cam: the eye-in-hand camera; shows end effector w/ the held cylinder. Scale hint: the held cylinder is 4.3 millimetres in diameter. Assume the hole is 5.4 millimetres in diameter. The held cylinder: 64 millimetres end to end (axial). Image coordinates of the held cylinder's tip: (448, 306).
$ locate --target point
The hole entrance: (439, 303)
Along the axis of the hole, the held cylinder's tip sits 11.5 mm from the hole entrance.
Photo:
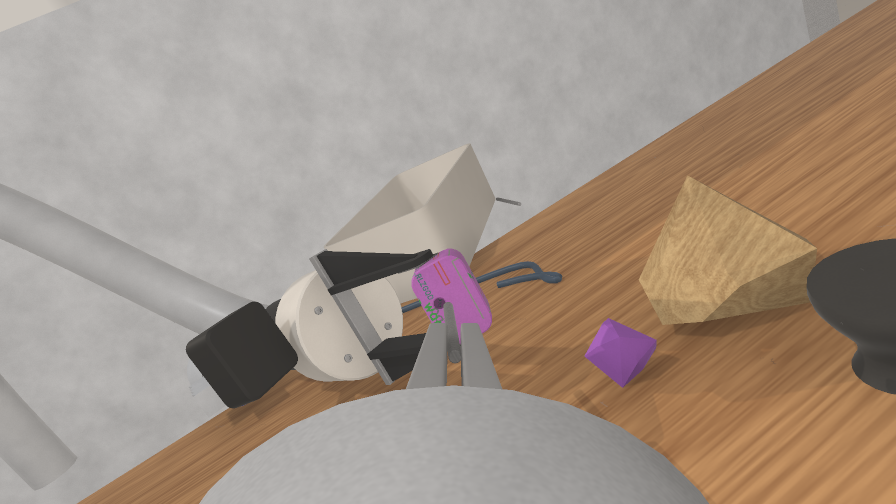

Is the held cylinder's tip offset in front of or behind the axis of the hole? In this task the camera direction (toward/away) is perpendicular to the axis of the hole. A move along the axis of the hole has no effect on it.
In front
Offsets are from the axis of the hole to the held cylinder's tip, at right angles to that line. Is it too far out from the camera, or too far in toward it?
Too far in toward the camera, 3 mm.
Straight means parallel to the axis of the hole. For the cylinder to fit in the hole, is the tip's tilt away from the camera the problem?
Yes
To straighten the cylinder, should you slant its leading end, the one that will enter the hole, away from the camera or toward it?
toward
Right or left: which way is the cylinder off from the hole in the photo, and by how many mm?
Right, 4 mm
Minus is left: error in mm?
4 mm
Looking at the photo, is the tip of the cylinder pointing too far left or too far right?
It's pointing too far left.
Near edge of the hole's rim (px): (439, 298)
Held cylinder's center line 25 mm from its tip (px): (450, 322)
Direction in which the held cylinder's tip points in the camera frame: [-0.05, -0.16, 0.99]
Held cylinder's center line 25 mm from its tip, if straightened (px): (447, 325)
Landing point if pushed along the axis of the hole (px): (448, 299)
